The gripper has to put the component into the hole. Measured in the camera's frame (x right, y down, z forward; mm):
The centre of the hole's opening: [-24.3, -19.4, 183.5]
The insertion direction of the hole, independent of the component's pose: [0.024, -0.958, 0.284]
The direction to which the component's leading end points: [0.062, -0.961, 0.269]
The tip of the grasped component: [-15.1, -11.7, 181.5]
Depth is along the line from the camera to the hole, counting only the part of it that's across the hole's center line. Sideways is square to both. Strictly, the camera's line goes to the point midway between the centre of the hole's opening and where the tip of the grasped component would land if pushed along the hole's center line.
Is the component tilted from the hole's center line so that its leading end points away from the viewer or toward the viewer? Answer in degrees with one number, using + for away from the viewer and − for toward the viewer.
-1

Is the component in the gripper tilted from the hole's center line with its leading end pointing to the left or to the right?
Right

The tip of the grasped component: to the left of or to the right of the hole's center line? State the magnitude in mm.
9 mm right
